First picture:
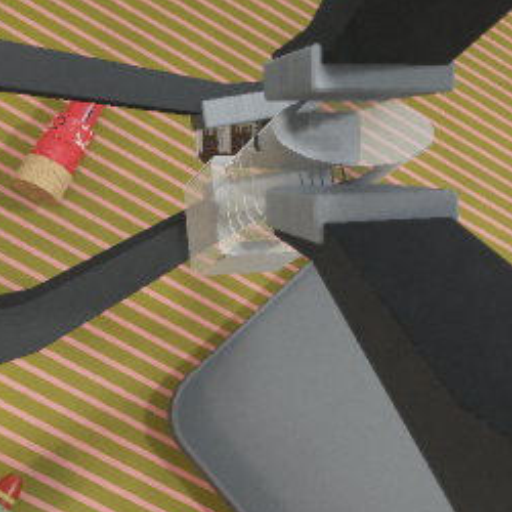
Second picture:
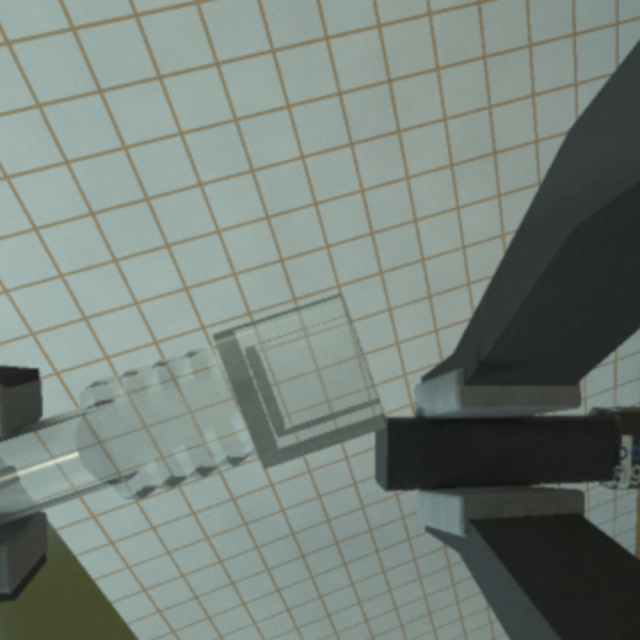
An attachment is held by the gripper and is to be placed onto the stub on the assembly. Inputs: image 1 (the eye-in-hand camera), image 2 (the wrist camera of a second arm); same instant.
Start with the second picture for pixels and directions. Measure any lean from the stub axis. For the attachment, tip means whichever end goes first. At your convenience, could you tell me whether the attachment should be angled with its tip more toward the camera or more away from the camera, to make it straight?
Away
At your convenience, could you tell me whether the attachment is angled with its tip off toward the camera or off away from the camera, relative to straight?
Toward
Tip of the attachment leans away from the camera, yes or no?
No
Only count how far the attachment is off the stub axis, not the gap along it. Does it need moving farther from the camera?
Yes.
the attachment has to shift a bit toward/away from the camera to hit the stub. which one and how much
away, 29.4 mm
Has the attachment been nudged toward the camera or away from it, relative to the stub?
Toward it
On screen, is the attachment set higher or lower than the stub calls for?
higher
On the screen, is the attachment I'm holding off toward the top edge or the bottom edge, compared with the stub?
top
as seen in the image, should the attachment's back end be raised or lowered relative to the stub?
it should be raised.
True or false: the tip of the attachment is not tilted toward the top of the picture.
False
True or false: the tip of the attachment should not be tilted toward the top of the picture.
True
